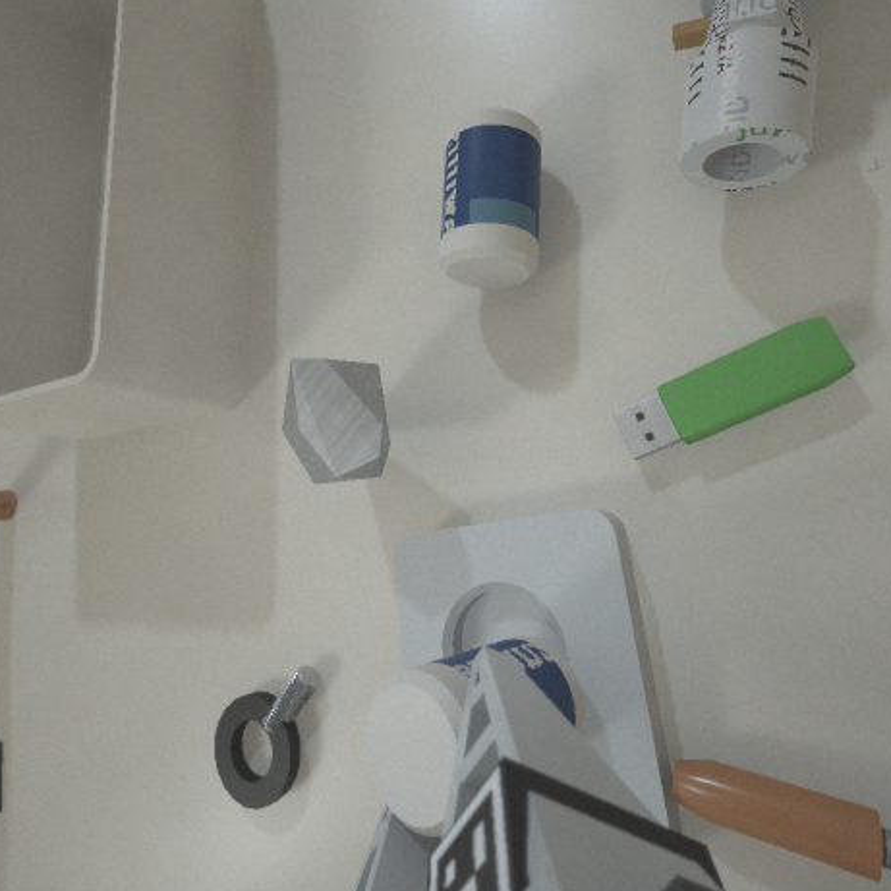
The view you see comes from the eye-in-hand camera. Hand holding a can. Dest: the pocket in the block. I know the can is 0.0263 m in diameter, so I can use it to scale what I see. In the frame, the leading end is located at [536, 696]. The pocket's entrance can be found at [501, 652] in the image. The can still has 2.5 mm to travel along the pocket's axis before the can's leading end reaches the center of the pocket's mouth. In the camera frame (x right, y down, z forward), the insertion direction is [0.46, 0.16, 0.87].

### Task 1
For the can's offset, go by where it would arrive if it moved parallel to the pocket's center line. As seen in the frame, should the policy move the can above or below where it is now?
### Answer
Above
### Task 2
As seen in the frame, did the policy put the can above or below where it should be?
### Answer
Below
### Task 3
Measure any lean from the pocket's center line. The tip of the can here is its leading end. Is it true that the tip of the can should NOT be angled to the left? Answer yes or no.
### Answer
no
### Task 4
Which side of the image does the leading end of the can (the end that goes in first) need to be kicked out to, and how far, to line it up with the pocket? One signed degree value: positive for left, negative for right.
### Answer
12°
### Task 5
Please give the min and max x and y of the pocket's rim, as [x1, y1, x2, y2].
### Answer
[449, 590, 559, 717]
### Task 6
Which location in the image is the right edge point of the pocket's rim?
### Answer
[559, 659]
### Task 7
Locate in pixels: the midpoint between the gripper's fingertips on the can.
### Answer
[452, 717]
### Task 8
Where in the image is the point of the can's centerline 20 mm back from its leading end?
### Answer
[483, 720]
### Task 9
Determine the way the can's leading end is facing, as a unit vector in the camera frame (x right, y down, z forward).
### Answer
[0.64, 0.14, 0.76]
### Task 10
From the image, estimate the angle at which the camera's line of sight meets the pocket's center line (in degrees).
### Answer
26
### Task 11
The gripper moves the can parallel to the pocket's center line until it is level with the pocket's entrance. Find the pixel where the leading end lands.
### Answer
[539, 693]
